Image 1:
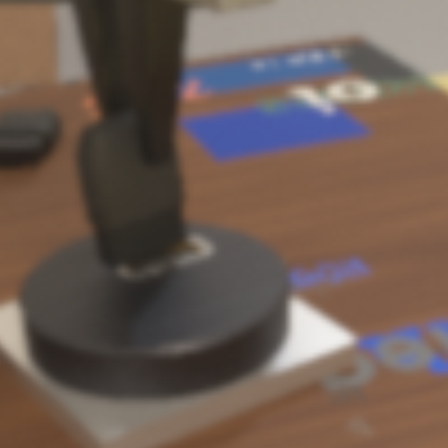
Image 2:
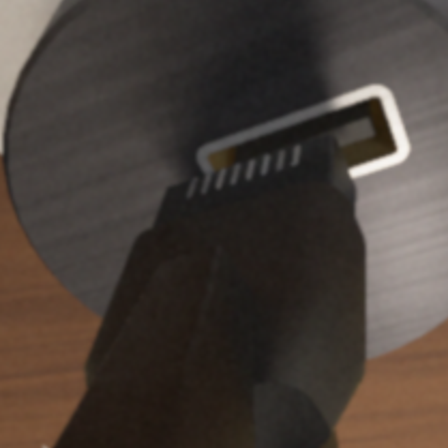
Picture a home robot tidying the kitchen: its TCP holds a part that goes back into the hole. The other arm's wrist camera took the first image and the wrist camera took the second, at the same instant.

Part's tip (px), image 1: (143, 251)
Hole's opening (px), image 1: (163, 257)
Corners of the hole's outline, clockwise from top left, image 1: (117, 264), (191, 239), (209, 250), (133, 276)
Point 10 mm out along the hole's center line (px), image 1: (160, 219)
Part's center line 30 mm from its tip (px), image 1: (123, 131)
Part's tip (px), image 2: (260, 188)
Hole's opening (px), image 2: (303, 153)
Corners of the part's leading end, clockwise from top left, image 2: (163, 186), (334, 132), (358, 190), (197, 237)
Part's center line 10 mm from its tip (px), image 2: (249, 245)
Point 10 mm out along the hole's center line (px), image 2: (303, 210)
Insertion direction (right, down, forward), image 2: [-0.04, -0.76, 0.65]
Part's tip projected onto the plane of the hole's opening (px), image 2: (262, 171)
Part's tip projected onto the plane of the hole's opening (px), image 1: (144, 264)

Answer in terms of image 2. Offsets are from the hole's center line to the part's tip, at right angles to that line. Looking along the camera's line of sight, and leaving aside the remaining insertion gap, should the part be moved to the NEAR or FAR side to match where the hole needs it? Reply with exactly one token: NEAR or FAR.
NEAR

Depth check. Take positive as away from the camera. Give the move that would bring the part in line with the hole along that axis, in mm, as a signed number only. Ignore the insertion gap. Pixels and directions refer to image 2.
-2.7

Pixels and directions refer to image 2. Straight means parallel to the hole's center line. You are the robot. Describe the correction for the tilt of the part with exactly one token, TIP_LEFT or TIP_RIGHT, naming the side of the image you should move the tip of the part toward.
TIP_LEFT

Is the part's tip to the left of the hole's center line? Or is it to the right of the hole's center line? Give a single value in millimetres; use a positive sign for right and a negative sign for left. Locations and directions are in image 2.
-4.5

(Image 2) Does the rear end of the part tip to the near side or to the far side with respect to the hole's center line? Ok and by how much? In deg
Near side, 2°

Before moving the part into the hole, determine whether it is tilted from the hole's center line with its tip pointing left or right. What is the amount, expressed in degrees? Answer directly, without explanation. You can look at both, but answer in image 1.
Right, 4°
